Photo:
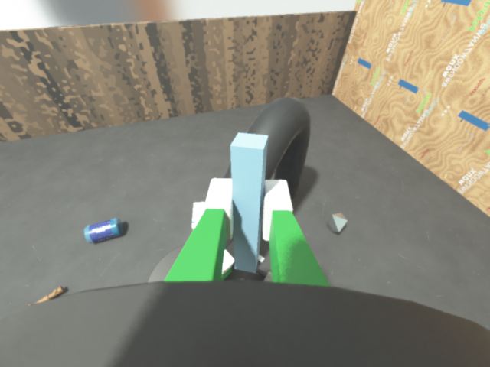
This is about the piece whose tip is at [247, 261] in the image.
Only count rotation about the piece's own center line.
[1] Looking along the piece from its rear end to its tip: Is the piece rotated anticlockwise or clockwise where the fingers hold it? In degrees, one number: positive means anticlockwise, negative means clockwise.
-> -11
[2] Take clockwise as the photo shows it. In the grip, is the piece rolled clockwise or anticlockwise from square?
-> Clockwise
